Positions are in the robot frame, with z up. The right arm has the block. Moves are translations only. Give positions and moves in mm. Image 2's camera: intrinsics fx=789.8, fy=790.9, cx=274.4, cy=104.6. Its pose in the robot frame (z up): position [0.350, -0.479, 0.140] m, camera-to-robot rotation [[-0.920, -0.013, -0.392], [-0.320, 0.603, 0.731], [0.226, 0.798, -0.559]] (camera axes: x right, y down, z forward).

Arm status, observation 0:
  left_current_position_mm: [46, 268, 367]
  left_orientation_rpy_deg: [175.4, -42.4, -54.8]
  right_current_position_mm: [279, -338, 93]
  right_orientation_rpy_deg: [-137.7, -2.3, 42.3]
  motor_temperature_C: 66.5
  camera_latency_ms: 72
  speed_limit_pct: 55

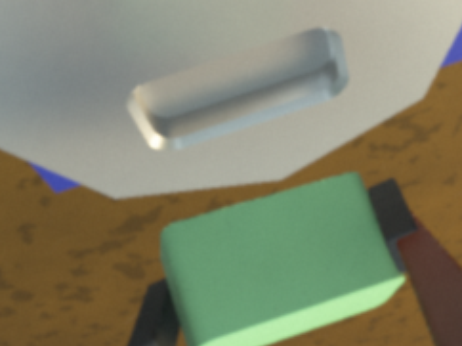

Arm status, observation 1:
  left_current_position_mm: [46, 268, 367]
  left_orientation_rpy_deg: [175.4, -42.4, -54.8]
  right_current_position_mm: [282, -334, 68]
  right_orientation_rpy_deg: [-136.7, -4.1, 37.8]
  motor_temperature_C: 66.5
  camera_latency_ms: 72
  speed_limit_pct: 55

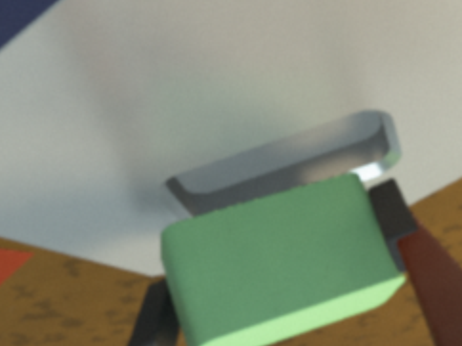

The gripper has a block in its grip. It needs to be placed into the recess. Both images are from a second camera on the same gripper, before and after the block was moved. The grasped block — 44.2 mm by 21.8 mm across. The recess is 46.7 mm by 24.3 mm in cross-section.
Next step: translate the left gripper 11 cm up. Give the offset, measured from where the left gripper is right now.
[0, 0, 110]
